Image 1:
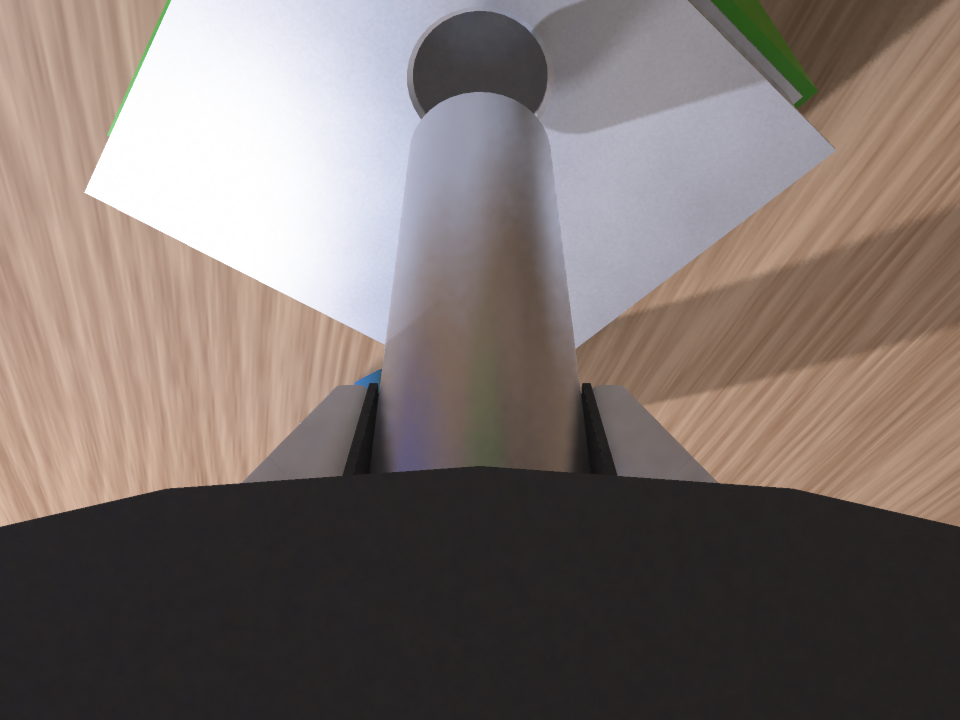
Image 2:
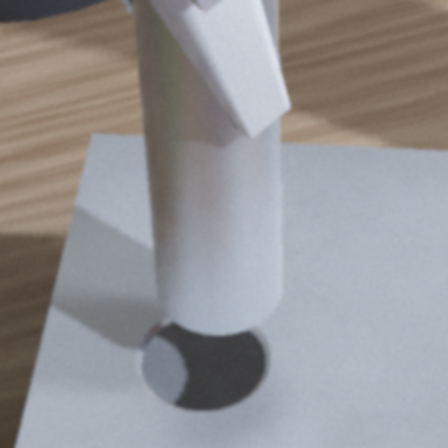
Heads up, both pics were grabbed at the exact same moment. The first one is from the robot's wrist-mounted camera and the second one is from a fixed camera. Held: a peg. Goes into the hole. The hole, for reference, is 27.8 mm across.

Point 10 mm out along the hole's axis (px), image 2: (201, 328)
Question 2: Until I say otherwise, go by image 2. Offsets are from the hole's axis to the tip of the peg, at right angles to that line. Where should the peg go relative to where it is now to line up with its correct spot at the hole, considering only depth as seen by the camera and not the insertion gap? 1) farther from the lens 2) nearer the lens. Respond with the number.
2
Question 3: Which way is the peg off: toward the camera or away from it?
Away from the camera, 2.4 mm.
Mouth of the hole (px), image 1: (480, 82)
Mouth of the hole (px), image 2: (203, 358)
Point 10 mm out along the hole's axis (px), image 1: (480, 107)
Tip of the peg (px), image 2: (219, 286)
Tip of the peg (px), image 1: (479, 159)
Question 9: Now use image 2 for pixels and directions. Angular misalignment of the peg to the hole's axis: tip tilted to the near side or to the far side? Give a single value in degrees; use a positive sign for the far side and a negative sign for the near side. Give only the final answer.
0
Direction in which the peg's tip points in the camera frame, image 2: [0.05, 0.77, 0.64]
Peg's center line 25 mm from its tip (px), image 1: (479, 241)
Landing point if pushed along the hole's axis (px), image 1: (479, 106)
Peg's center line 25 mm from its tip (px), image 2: (215, 203)
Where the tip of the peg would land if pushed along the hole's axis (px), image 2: (222, 348)
